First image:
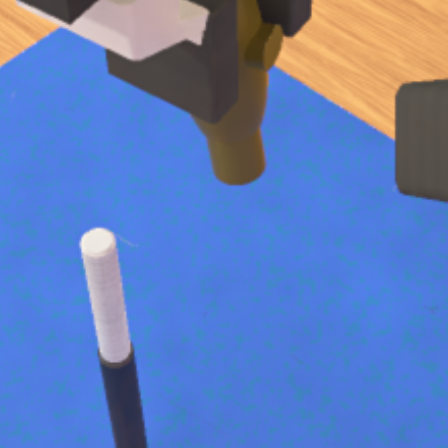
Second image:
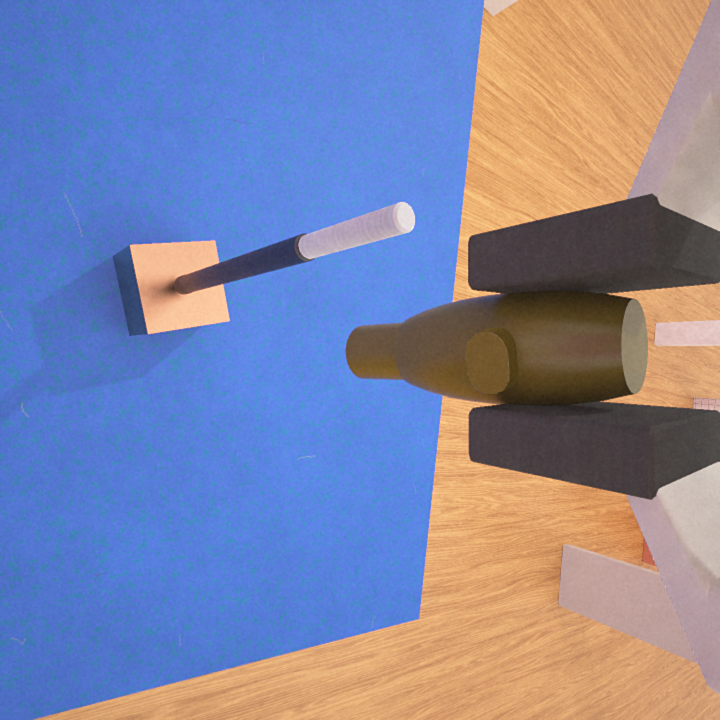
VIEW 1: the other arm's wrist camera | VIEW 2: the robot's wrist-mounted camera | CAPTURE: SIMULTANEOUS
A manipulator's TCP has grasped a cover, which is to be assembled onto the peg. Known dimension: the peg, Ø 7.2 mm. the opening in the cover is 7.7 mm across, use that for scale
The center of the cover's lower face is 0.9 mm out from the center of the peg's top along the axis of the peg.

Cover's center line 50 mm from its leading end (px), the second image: (612, 346)
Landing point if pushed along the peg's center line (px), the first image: (239, 169)
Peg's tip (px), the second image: (406, 216)
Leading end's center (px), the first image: (239, 166)
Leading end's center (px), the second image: (363, 352)
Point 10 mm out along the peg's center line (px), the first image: (92, 210)
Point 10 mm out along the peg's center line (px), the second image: (438, 207)
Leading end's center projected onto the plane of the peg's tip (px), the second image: (360, 352)

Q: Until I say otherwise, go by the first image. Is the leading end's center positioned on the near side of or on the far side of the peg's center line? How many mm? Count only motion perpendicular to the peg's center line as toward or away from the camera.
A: Far side, 16 mm

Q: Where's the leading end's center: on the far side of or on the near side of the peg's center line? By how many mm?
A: Far side, 16 mm

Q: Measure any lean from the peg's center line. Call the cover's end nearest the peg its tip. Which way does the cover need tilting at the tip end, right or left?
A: Left
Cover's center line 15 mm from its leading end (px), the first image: (230, 116)

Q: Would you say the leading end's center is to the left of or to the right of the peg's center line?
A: Right

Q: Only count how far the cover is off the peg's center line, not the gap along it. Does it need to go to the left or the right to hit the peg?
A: left
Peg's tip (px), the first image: (97, 240)

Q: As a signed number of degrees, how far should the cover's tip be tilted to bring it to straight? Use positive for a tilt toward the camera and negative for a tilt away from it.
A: -4.6°

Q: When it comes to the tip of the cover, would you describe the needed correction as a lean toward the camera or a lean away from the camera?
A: Away
